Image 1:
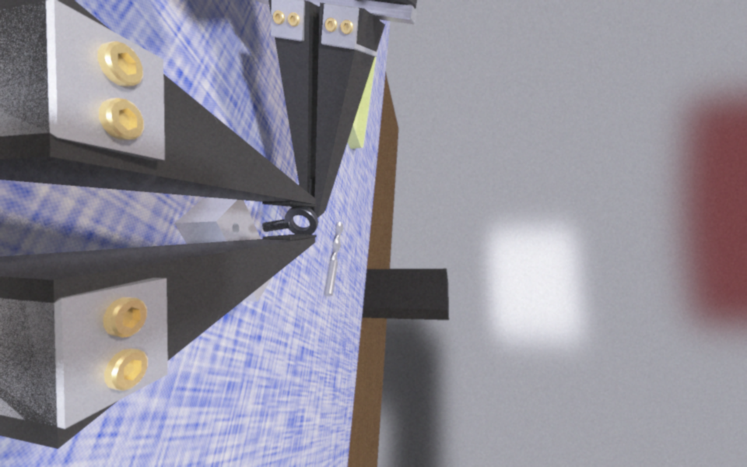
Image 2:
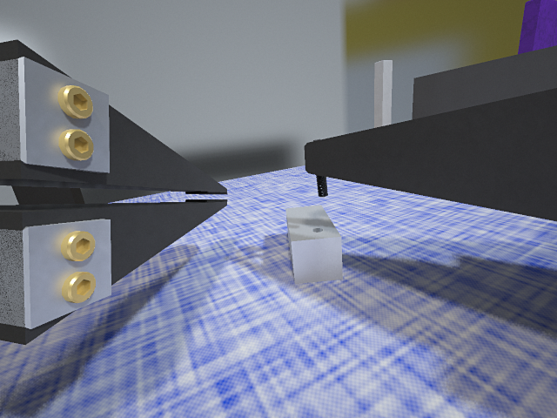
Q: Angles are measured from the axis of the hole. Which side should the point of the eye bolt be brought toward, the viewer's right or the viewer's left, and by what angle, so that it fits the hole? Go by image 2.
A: The viewer's left, 3°
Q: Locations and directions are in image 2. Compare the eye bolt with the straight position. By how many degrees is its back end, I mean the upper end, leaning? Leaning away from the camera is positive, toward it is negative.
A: -5°
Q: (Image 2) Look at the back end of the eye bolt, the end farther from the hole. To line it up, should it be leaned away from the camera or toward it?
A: Away
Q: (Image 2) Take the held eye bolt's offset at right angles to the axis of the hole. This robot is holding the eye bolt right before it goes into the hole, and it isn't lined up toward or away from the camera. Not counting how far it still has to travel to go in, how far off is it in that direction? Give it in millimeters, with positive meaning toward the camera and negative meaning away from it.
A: +1.6 mm
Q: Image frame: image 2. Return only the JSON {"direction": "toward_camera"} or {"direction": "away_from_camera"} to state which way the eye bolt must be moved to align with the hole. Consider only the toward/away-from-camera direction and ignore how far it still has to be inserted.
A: {"direction": "away_from_camera"}
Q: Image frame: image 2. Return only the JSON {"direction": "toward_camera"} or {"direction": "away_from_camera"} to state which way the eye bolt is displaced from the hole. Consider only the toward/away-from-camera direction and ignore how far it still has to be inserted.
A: {"direction": "toward_camera"}
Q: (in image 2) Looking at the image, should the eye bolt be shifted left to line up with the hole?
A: Yes
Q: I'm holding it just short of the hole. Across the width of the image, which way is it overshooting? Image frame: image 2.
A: To the right.
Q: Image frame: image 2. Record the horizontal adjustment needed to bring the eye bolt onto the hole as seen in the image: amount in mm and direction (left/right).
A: 3.7 mm left
